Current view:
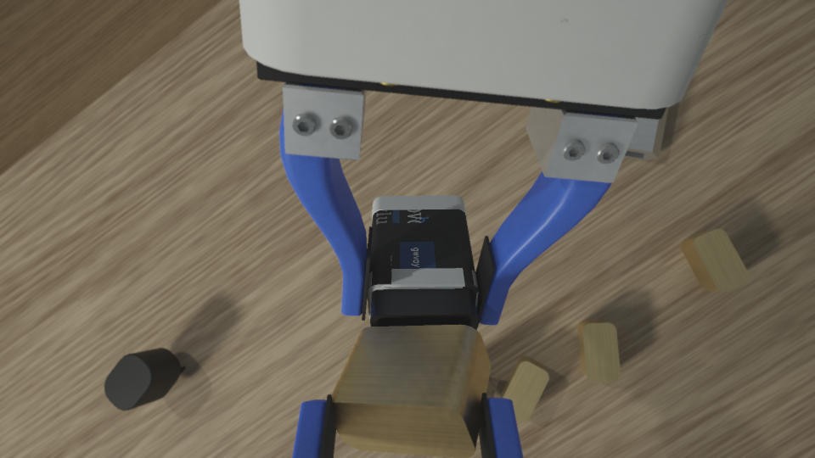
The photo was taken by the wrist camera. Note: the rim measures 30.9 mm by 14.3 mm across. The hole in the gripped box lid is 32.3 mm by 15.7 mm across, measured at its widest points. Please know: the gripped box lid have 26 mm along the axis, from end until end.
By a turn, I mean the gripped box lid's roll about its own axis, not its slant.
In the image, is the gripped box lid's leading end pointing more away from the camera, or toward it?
away
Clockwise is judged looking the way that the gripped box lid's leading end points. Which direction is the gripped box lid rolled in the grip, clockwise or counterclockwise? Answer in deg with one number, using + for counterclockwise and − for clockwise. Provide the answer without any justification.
18
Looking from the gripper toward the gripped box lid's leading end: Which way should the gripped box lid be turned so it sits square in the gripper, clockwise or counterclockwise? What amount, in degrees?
clockwise, 18°
